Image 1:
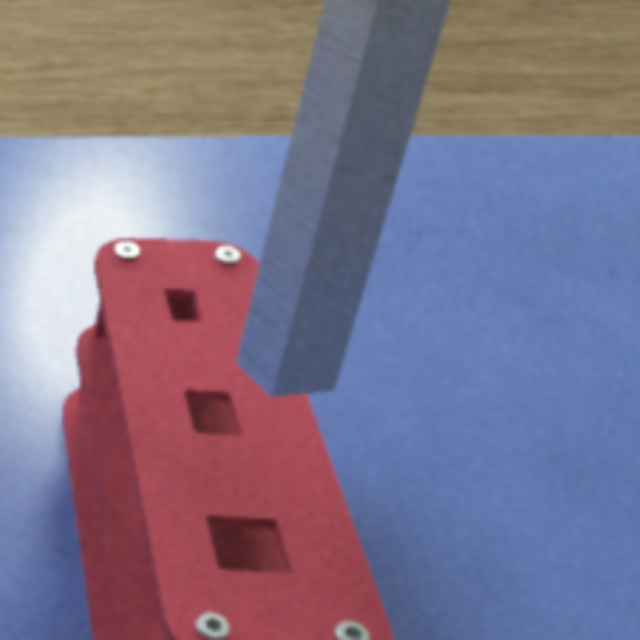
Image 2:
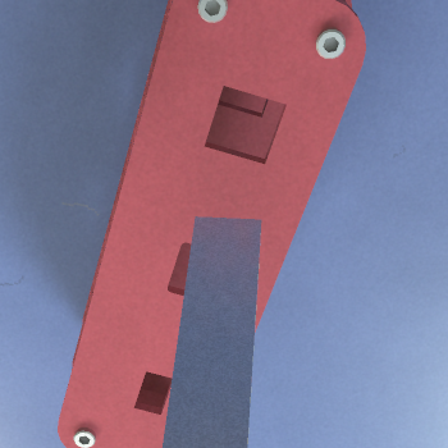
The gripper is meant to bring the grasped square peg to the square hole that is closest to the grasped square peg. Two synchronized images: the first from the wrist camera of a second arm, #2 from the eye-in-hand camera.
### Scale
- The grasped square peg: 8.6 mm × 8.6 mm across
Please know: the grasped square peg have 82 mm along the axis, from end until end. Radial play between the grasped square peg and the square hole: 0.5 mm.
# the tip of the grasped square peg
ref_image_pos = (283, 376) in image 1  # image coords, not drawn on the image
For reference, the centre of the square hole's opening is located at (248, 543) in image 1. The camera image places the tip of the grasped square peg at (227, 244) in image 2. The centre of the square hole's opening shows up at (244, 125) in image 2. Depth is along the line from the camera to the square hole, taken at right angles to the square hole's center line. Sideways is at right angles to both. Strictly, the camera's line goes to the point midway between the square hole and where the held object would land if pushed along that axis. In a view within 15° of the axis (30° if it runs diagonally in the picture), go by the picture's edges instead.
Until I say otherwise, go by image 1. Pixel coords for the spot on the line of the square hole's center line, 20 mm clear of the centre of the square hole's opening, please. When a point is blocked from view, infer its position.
(289, 437)

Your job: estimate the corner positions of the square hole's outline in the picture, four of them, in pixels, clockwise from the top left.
(205, 515), (276, 519), (293, 573), (218, 569)

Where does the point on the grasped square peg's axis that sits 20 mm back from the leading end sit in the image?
(323, 231)

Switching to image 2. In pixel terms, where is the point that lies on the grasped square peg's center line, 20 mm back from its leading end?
(217, 348)

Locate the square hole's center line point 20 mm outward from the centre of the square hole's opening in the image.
(246, 182)

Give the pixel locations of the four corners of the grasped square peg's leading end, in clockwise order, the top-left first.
(195, 216), (261, 219), (258, 271), (195, 268)

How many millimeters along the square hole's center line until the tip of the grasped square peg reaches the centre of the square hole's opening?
23.4 mm

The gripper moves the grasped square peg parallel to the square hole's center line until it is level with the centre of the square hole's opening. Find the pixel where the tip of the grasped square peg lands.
(228, 172)

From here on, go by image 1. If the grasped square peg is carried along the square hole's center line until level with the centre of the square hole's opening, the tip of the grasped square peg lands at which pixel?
(237, 501)

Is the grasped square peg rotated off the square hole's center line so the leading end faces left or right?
Right

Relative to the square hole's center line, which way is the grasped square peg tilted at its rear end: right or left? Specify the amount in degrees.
4 degrees left

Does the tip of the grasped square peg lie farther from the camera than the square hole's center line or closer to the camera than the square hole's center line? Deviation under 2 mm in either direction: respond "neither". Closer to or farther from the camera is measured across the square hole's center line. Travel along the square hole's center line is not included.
Farther

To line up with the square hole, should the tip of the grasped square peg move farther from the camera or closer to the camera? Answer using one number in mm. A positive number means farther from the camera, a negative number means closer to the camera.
-7.0

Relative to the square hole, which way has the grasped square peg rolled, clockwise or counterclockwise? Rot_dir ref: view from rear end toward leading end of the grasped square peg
Counterclockwise

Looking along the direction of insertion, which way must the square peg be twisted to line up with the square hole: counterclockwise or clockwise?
clockwise

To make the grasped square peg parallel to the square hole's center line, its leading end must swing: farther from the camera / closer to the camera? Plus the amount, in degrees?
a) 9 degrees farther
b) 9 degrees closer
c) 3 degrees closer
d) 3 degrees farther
a

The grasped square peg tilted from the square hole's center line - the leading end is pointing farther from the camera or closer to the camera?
Closer

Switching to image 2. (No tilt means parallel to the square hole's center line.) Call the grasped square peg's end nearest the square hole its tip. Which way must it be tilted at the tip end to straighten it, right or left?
left

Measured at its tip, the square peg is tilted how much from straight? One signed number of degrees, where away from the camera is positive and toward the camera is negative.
-10°

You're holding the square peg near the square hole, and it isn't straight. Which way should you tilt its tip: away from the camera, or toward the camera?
away
